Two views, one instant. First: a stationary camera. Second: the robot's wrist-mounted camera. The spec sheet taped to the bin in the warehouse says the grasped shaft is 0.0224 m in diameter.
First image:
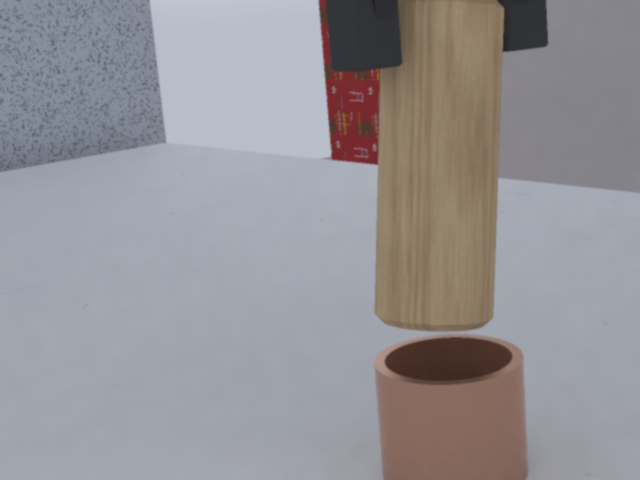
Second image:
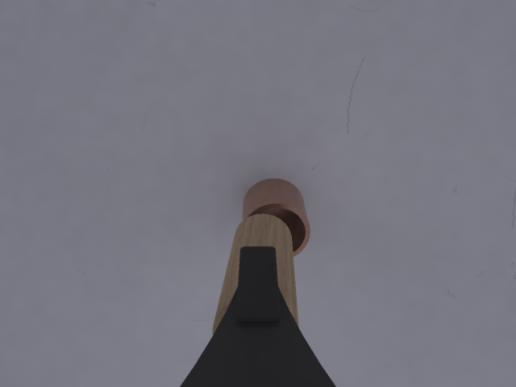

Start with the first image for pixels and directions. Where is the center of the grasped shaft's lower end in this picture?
(433, 322)

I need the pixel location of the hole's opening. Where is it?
(448, 357)

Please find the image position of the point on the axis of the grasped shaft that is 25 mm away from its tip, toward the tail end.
(437, 190)

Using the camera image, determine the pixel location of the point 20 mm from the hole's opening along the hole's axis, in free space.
(441, 253)

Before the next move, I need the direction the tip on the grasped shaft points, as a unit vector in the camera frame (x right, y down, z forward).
[-0.02, 0.99, 0.10]

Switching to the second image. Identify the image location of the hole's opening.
(276, 233)

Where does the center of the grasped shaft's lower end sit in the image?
(263, 239)

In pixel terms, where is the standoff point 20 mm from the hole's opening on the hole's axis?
(279, 263)

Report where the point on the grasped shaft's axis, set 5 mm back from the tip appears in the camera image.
(262, 244)

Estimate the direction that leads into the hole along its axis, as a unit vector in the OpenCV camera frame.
[-0.02, -0.45, 0.89]

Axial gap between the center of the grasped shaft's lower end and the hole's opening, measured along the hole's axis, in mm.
5.5 mm

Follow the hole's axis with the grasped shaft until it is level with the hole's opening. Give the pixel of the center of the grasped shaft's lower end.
(262, 231)

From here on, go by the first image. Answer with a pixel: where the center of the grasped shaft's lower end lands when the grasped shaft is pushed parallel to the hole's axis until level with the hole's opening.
(435, 349)

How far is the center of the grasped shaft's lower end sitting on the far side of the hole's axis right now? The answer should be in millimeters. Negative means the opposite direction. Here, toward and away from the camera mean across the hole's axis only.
5.0

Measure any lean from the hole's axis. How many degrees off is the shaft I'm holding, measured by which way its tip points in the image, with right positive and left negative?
-5.1°

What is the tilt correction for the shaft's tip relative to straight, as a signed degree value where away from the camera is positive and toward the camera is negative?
+7.9°

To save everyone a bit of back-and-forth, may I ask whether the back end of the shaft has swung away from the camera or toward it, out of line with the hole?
Away

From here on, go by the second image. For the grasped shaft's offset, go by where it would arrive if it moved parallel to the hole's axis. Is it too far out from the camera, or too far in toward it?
Too far in toward the camera, 1.4 mm.
